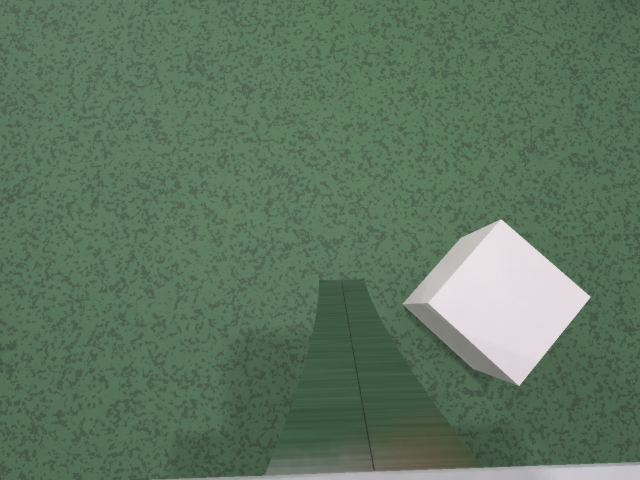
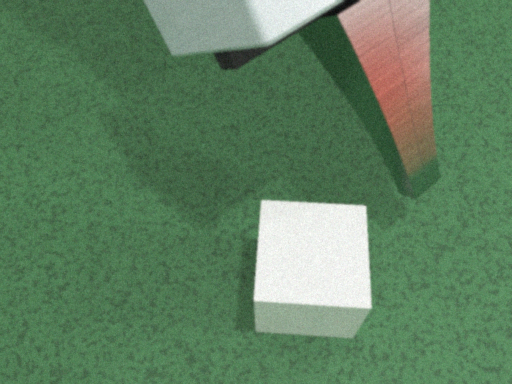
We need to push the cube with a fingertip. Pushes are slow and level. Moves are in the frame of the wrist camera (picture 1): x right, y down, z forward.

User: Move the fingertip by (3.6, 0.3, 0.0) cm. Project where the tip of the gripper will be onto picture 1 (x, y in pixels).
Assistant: (454, 297)

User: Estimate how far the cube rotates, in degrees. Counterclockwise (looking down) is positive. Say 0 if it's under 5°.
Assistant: 6
